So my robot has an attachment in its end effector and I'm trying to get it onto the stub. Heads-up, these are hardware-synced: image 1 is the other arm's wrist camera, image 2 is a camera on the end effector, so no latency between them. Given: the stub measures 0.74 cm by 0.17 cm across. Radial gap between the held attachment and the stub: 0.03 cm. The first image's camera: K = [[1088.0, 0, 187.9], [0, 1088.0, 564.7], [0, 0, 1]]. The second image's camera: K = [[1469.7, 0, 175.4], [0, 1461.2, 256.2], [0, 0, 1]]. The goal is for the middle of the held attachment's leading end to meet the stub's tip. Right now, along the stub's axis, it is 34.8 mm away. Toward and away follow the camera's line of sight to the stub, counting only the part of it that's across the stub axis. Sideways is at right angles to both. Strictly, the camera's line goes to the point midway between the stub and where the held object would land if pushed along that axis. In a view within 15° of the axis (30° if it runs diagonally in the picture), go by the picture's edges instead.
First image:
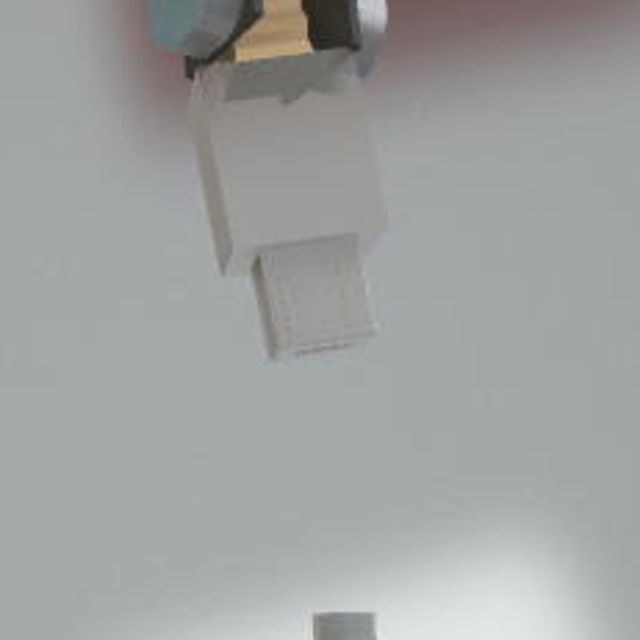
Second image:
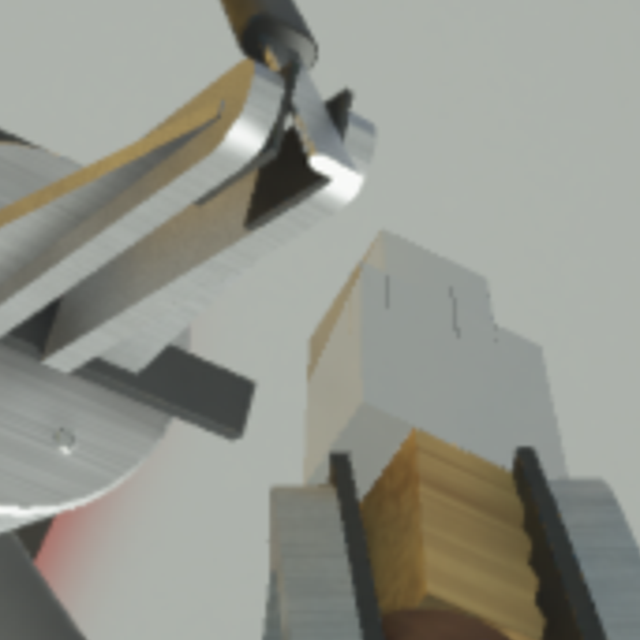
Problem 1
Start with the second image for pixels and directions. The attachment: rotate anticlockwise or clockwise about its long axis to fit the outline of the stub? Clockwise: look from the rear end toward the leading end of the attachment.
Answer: Clockwise
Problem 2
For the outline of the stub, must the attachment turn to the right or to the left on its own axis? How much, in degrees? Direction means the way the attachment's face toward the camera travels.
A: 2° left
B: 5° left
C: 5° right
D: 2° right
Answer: C
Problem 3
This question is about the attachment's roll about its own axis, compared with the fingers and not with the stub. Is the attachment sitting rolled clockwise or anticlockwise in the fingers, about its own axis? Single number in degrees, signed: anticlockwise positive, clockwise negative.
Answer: -27
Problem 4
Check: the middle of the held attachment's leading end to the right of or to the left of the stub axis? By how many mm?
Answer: Right, 3 mm
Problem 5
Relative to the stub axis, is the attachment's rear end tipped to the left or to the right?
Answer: Left
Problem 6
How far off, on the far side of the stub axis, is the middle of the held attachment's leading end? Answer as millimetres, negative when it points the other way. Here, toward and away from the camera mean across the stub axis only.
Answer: -2
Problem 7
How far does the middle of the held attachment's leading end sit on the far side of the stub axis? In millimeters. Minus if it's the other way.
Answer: -2
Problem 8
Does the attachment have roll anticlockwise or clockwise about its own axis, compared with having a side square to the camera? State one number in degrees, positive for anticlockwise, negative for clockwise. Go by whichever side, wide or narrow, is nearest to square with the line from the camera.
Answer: -34
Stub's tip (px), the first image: (343, 613)
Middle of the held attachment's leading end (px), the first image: (322, 349)
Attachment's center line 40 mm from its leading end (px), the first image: (262, 53)
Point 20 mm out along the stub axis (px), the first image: (334, 451)
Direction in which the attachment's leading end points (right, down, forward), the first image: [0.19, 0.98, -0.06]
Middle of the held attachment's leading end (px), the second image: (418, 277)
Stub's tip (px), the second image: (335, 170)
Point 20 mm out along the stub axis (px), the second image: (369, 243)
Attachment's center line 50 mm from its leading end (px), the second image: (446, 601)
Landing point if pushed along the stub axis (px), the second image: (351, 145)
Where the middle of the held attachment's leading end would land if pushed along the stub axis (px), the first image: (336, 617)
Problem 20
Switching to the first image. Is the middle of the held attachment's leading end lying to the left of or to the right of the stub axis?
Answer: Left
